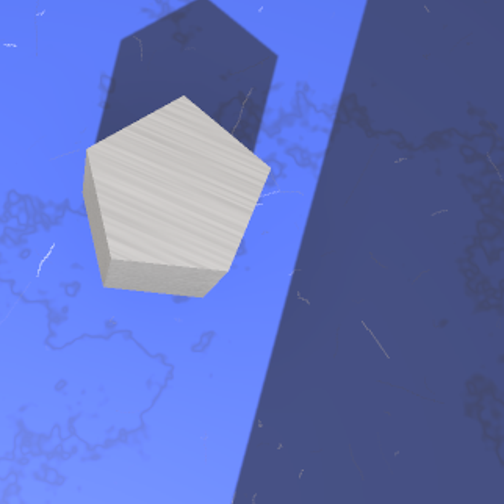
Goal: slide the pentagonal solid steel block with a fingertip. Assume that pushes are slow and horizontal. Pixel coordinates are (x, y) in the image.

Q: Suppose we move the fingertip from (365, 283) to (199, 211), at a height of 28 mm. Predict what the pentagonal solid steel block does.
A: It slides along with almost no turn.
